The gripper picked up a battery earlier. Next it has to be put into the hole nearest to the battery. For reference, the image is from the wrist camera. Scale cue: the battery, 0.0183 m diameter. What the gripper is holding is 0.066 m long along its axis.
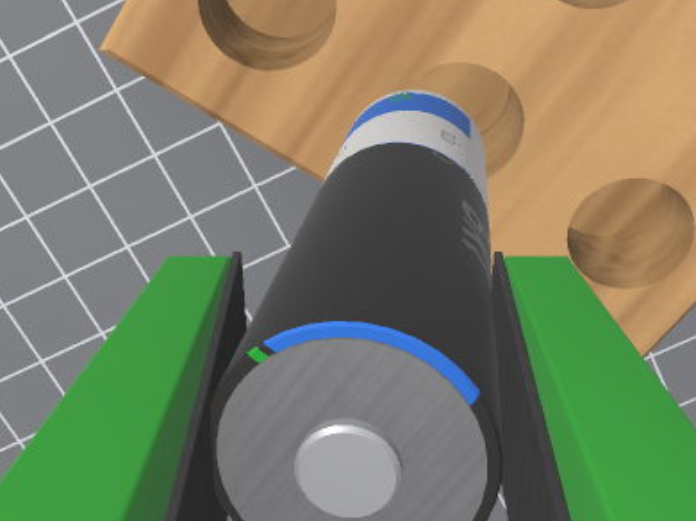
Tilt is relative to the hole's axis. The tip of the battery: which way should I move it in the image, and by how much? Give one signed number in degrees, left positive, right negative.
3.7°
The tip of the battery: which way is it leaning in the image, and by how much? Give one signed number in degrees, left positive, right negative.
-3.7°
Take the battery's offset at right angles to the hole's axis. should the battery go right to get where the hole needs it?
yes
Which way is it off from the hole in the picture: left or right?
Left
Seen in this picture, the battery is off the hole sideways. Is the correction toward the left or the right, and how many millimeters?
Toward the right, 6.5 mm
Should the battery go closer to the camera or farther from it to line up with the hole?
Farther
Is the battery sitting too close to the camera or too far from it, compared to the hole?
Too close
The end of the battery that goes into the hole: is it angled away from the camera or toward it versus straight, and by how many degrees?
Away from the camera, 7.9°
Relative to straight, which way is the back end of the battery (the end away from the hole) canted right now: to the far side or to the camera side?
Camera side
